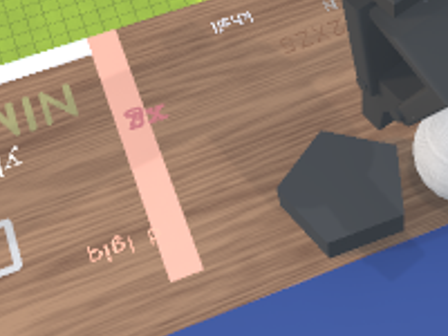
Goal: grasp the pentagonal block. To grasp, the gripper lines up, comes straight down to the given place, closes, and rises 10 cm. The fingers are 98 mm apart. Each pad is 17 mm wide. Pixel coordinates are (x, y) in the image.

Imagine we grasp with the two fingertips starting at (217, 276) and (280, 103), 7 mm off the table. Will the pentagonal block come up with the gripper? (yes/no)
no
